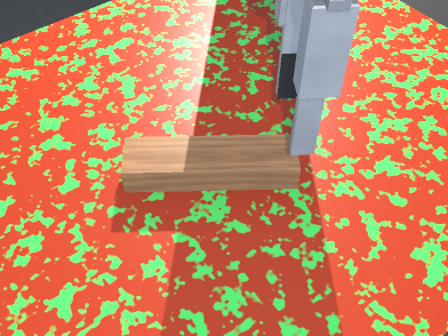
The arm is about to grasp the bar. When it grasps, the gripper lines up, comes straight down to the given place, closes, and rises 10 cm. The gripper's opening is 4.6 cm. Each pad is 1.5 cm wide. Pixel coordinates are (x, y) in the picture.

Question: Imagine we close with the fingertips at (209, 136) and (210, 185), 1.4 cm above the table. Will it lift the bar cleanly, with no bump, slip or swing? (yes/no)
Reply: yes
